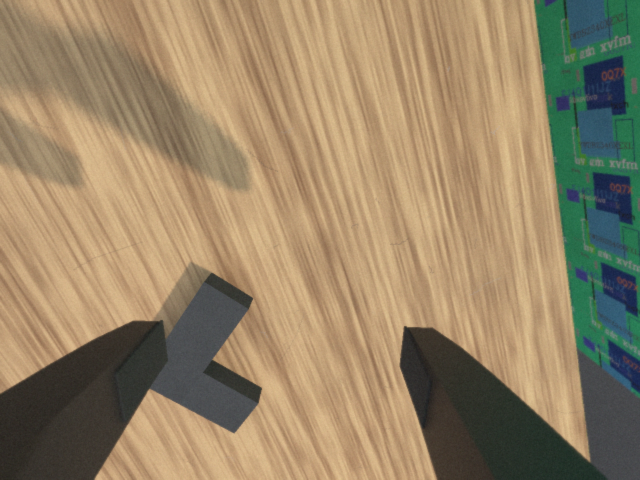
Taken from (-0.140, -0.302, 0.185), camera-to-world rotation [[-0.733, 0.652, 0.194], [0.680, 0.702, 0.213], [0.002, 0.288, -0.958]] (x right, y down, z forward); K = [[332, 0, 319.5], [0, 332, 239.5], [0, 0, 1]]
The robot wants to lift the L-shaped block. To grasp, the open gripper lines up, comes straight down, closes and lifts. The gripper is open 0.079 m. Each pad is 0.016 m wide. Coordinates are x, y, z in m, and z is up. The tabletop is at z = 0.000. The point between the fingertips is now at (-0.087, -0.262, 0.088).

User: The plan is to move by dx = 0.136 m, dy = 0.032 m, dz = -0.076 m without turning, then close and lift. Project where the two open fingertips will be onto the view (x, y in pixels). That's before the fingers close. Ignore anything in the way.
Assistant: (120, 427) and (241, 430)

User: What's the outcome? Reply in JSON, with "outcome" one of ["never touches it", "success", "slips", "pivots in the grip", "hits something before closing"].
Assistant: {"outcome": "hits something before closing"}
